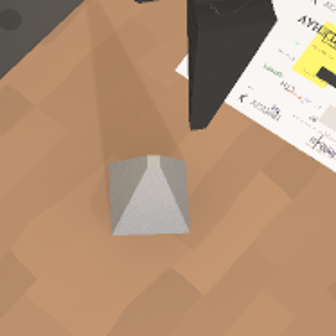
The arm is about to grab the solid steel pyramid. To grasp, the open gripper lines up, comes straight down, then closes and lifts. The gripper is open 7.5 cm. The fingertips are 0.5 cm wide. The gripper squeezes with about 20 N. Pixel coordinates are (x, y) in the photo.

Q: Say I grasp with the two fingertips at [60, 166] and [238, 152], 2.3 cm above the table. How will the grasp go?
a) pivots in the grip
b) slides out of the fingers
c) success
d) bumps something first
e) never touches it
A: c
